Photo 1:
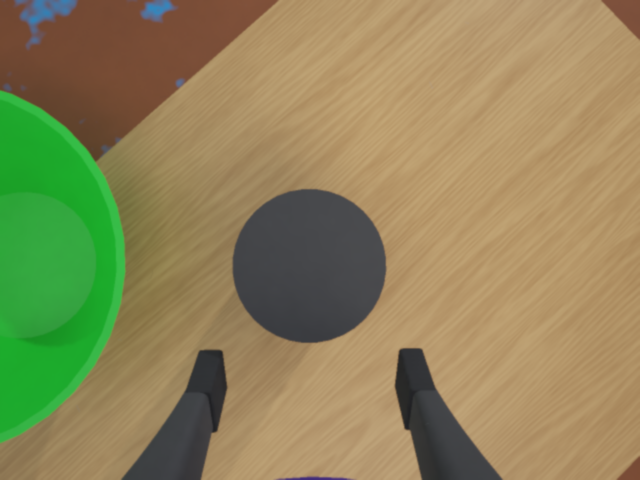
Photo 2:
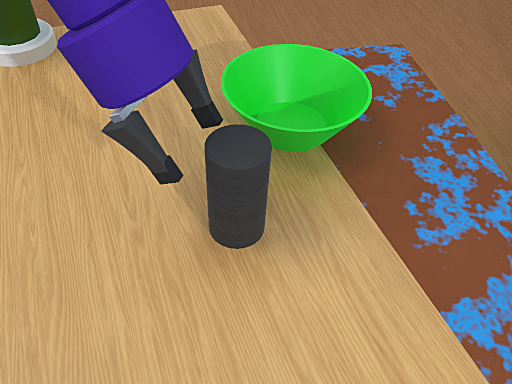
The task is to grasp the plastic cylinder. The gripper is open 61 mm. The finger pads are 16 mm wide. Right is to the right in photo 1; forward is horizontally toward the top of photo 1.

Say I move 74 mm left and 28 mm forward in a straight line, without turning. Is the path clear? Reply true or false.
false
